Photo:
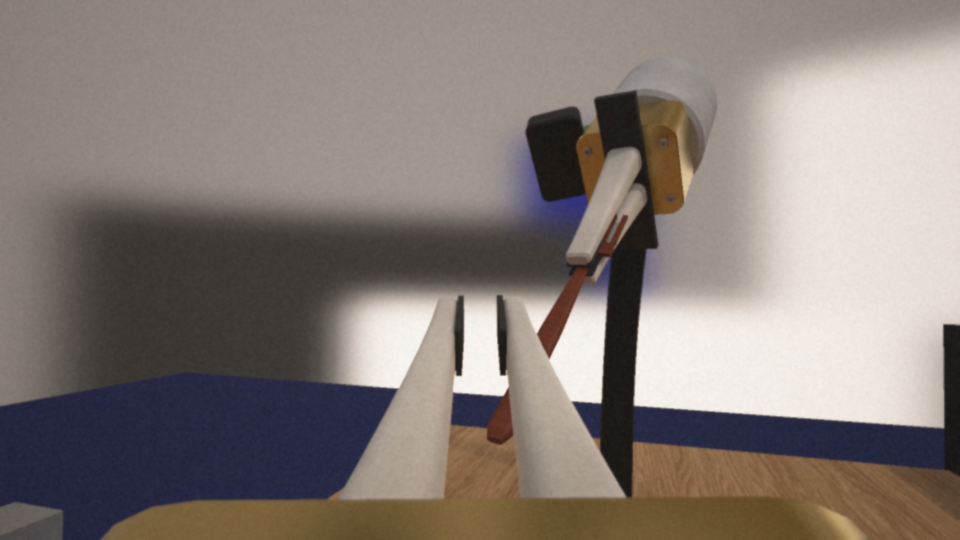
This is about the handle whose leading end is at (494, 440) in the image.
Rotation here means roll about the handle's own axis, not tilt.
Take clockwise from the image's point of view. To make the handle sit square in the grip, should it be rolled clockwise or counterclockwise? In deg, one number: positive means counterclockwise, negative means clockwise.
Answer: 9
